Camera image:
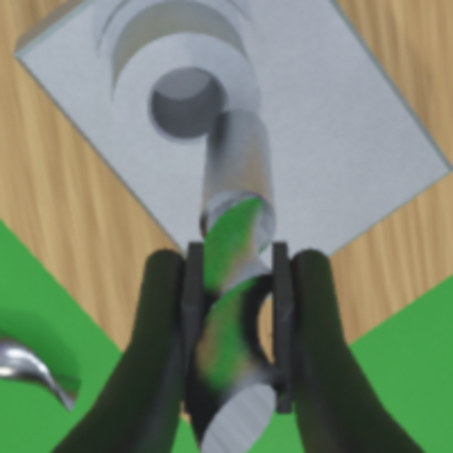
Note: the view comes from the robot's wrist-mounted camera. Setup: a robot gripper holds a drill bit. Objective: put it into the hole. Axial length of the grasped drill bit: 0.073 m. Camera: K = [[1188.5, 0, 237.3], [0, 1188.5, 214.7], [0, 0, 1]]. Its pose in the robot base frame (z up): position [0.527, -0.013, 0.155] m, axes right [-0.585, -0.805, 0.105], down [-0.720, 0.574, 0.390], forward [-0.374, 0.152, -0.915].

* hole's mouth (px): (187, 106)
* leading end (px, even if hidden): (237, 137)
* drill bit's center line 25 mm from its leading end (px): (237, 202)
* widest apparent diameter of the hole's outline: 73 px
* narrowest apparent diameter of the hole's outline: 69 px
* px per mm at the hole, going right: 7.7
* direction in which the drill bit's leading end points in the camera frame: [0.00, -0.35, 0.94]
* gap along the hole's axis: 2.5 mm
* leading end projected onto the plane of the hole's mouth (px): (235, 131)
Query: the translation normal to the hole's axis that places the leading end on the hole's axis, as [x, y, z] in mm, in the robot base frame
[6.7, 2.9, 0.0]
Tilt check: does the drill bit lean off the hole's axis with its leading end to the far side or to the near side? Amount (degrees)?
4° to the far side
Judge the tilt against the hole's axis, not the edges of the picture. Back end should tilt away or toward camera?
away
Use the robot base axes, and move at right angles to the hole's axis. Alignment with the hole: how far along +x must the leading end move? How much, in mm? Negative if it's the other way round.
6.7
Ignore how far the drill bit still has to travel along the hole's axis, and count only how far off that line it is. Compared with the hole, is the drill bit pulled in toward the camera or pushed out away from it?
Pushed out
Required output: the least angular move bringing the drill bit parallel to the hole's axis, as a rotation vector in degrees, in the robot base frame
[3, -6, 0]
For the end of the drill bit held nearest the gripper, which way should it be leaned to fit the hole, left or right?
right
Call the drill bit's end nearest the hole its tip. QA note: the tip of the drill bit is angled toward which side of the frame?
Right
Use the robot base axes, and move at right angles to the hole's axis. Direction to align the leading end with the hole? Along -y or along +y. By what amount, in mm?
2.9 mm +y
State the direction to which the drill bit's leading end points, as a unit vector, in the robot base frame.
[-0.10, -0.06, -0.99]
